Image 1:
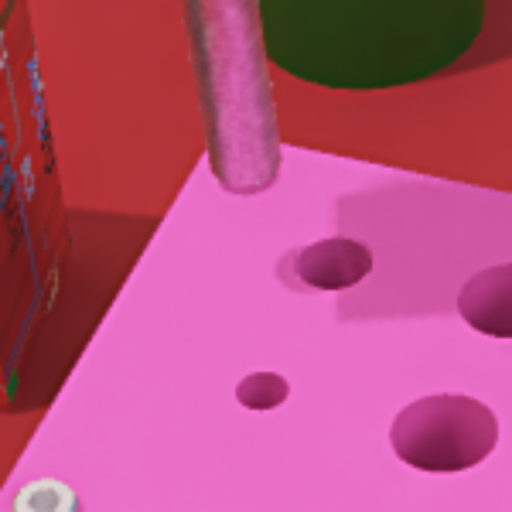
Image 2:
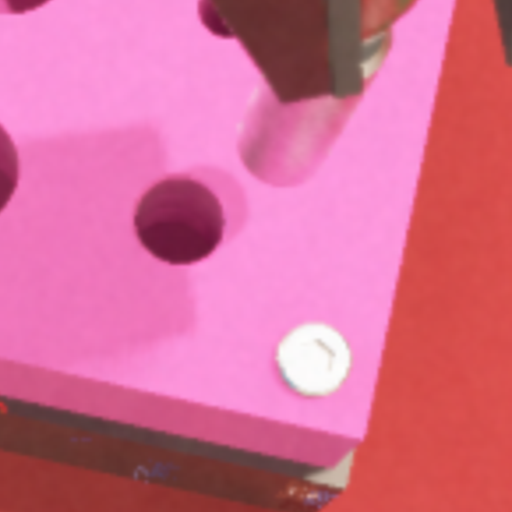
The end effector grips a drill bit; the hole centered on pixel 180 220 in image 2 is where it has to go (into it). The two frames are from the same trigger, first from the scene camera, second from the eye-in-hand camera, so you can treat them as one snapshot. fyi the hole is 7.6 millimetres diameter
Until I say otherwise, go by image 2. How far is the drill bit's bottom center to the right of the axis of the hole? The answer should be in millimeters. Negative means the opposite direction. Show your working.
Bottom at x=281, y=145, hole at x=180, y=220
Gap along the axis ≈ 14.9 mm
Pushed straight in, it lands at x=263, y=192
Its miss has a component of 82.4 px to the right
Scale that way ≈ 11.87 px/mm
Offset = 82.4 / 11.87 = 6.9 mm
Answer: 6.9
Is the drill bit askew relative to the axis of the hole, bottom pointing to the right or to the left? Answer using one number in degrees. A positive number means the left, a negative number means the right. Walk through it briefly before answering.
Bottom at x=281, y=145
10 mm back along its center line: x=299, y=109
If it were straight, that would be at x=295, y=108
The difference has a component of 4.2 px to the right
At about 13.55 px/mm, that's 4.2 / 13.55 = 0.3 mm
Its rear end leans asin(0.3 / 10) = 2° that way, so its bottom points to the left
Answer: 2
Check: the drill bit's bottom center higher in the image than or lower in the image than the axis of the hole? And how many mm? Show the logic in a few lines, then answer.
Bottom at x=281, y=145, hole at x=180, y=220
Gap along the axis ≈ 14.9 mm
Pushed straight in, it lands at x=263, y=192
Its miss has a component of 31.2 px toward the top of the picture
Scale that way ≈ 11.53 px/mm
Offset = 31.2 / 11.53 = 2.7 mm
Answer: 2.7 mm higher
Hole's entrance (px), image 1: x=333, y=261
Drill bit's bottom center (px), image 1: x=247, y=166
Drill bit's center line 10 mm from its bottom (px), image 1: x=233, y=89
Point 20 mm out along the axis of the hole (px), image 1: x=317, y=114
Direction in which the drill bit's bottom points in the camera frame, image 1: [0.04, 0.68, 0.73]
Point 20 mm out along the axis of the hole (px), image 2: x=195, y=158
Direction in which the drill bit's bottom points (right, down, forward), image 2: [-0.20, 0.16, 0.97]
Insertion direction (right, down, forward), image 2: [-0.17, 0.16, 0.97]
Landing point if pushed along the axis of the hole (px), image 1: x=261, y=275
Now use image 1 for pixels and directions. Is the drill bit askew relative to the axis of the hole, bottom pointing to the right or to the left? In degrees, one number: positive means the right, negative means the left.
2
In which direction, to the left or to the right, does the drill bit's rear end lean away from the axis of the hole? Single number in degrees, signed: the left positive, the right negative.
2
